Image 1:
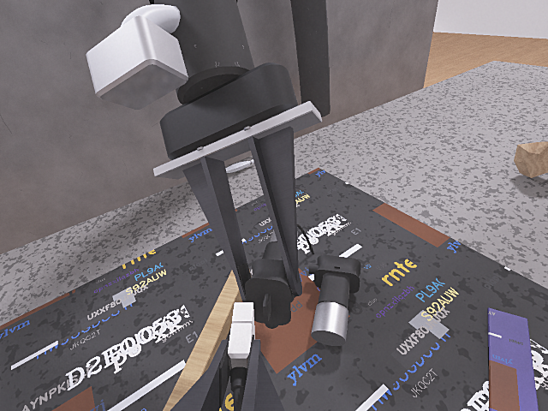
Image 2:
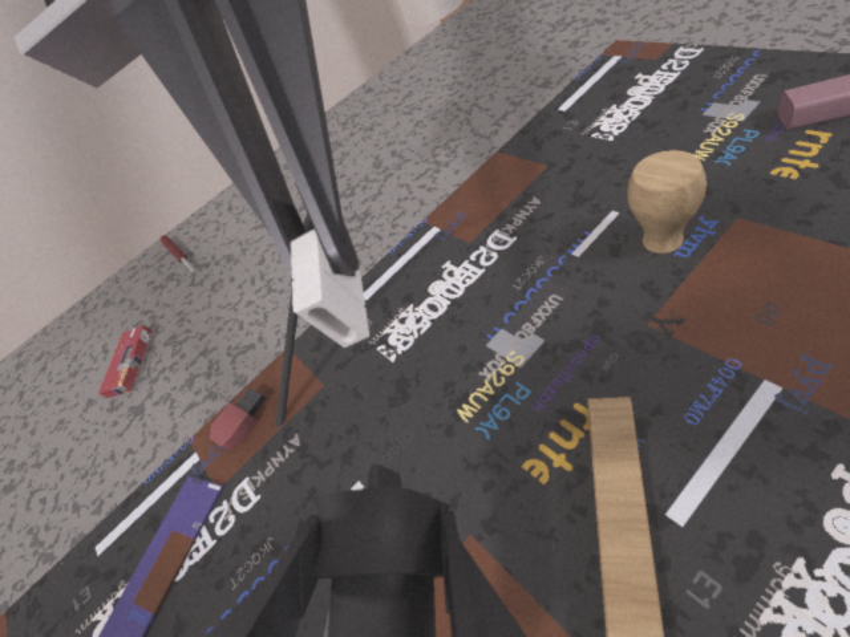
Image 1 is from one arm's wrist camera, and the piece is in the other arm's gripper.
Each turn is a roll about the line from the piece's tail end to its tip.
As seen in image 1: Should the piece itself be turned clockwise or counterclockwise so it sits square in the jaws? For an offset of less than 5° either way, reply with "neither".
Counterclockwise
